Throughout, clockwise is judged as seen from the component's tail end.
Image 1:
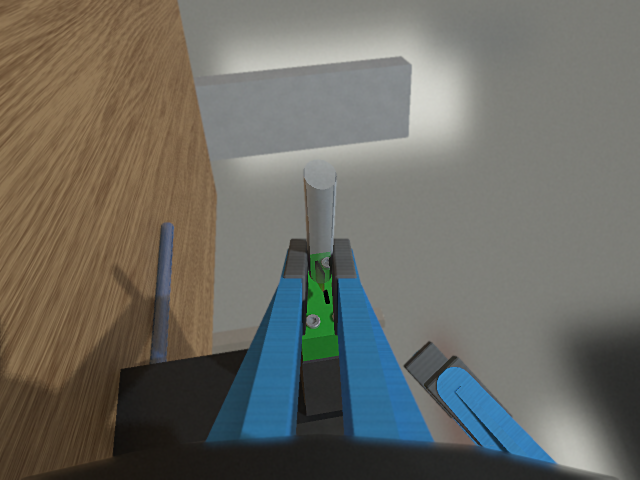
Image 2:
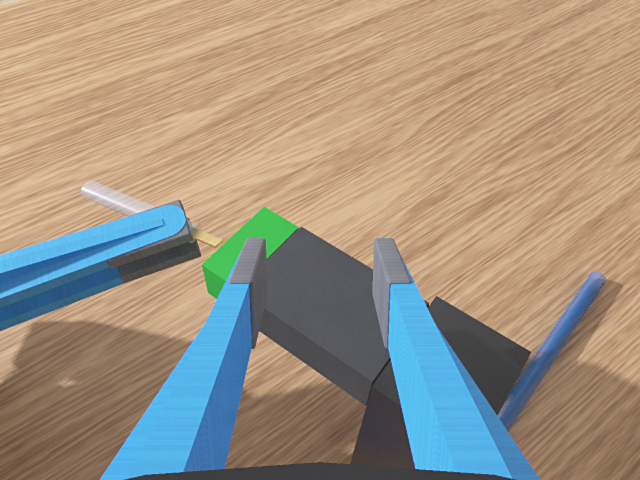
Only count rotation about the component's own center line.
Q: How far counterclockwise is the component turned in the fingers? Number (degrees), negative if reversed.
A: 27
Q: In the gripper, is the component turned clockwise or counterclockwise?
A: counterclockwise
